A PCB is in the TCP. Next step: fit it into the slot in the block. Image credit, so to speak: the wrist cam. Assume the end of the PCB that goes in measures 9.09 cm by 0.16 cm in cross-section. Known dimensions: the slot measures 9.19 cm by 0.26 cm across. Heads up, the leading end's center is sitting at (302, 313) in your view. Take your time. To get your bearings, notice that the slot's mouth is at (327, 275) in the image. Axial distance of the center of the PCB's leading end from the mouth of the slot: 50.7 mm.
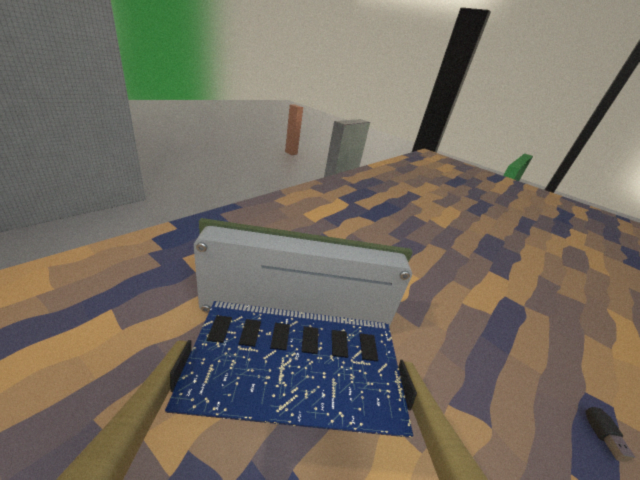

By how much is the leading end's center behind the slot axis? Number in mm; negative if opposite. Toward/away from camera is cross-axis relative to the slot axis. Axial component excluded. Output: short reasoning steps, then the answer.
Leading end at (302, 313), slot at (327, 275)
Gap along the axis ≈ 50.7 mm
Pushed straight in, it lands at (307, 255)
Its miss has a component of 19.7 px toward the viewer
Scale that way ≈ 1.16 px/mm
Offset = 19.7 / 1.16 = 17.0 mm
Final answer: -17.0
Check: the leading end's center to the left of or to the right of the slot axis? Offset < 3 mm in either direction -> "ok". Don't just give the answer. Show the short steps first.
Leading end at (302, 313), slot at (327, 275)
Gap along the axis ≈ 50.7 mm
Pushed straight in, it lands at (307, 255)
Its miss has a component of 20.9 px to the left
Scale that way ≈ 1.47 px/mm
Offset = 20.9 / 1.47 = 14.2 mm
Final answer: Left
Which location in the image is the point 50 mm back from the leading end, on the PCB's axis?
(293, 412)
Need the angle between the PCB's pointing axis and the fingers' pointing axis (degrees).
13°
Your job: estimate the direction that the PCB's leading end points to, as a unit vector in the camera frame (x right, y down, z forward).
[0.02, -0.55, 0.84]
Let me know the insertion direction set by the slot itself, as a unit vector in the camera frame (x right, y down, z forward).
[0.01, -0.55, 0.83]
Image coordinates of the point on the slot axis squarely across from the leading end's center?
(328, 335)
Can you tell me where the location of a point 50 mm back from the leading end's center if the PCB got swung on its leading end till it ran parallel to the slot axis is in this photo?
(295, 412)
